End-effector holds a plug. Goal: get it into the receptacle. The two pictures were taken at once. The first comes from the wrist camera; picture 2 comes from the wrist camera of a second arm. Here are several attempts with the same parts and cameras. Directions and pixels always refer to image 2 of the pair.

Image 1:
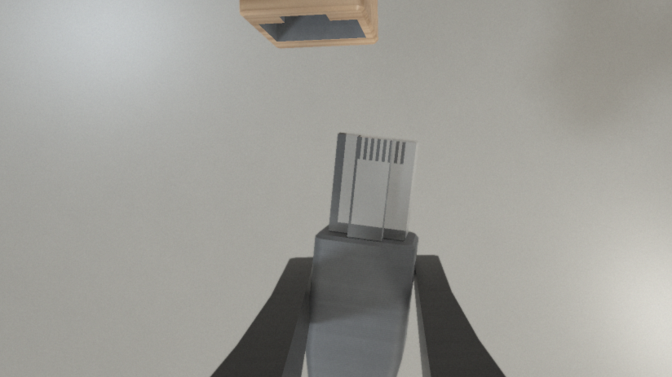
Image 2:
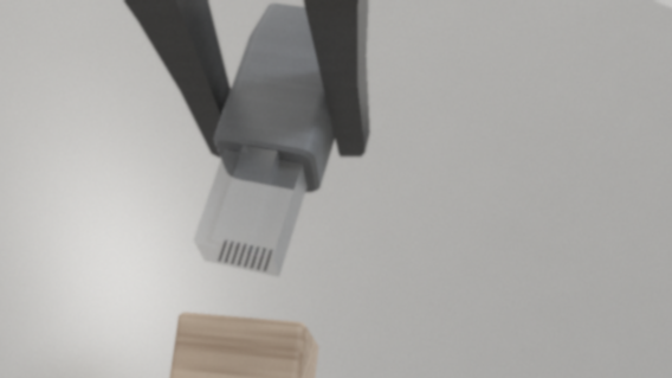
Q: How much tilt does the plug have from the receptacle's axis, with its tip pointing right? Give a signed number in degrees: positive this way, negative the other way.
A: -10
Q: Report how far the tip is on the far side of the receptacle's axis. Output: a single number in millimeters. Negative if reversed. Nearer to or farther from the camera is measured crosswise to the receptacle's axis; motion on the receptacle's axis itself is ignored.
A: 14.5
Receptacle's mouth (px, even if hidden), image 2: (252,328)
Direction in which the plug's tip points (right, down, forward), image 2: [-0.28, 0.92, -0.26]

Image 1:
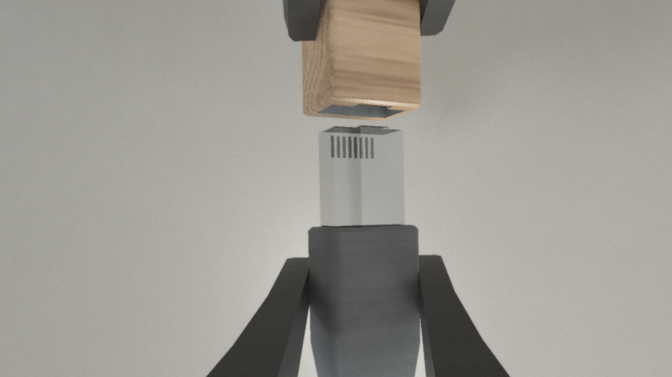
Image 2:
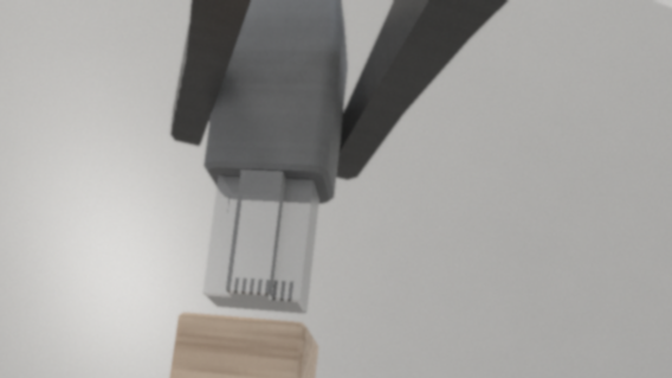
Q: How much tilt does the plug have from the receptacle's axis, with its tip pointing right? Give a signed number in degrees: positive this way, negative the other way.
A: 0
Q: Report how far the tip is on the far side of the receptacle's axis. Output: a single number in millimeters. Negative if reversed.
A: 0.1
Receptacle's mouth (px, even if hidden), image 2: (252,328)
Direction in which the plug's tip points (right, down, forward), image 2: [-0.12, 0.98, -0.16]

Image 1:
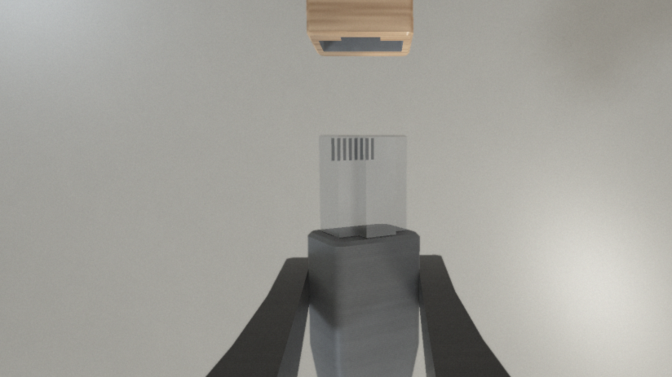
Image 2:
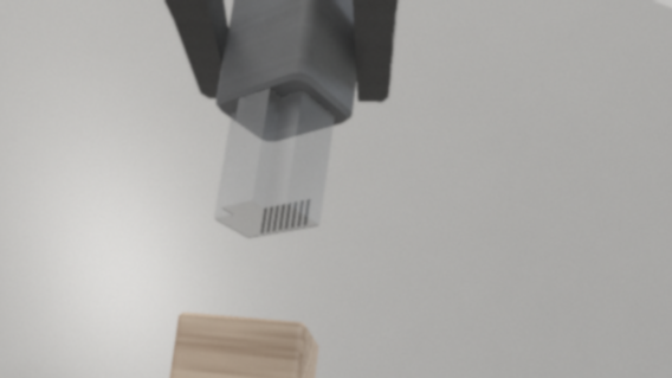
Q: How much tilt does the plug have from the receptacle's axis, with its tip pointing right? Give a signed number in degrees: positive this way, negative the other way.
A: -1
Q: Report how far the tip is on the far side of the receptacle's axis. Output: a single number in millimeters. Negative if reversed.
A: 0.0
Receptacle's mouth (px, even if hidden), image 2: (252,328)
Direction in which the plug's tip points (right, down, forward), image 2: [-0.14, 0.96, -0.23]
